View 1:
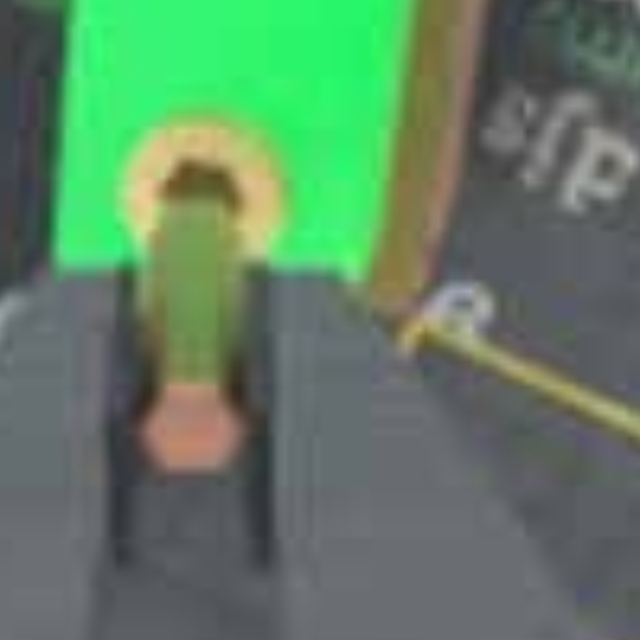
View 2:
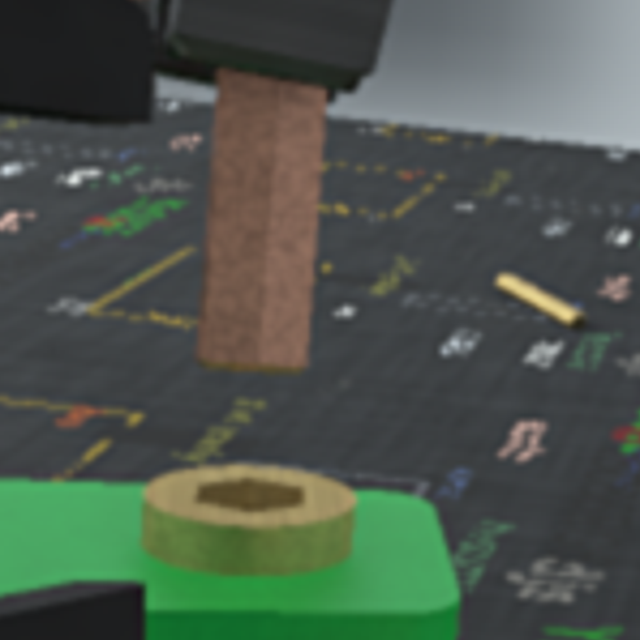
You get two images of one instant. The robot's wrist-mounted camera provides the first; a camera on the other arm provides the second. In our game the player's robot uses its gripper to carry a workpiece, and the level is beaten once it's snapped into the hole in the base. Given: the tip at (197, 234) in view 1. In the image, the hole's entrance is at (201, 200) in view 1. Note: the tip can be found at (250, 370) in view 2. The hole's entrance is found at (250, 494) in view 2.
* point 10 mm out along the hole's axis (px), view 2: (259, 371)
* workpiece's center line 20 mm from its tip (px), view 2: (269, 118)
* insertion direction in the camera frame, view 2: [-0.11, 0.98, 0.17]
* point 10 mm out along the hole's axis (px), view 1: (176, 238)
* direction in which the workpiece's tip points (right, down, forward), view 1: [0.00, -0.49, 0.87]
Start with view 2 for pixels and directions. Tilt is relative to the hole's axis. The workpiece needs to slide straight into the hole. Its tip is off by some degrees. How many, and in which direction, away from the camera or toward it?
14 degrees, toward the camera.
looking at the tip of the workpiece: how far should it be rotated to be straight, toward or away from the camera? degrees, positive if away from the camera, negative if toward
+14°
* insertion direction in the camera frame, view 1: [0.23, -0.45, 0.86]
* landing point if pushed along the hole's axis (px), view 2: (242, 487)
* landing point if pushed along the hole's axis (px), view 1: (220, 197)
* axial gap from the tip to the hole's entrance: 10 mm
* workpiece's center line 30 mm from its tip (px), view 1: (193, 394)
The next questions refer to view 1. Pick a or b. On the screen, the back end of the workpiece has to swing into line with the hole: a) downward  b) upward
b
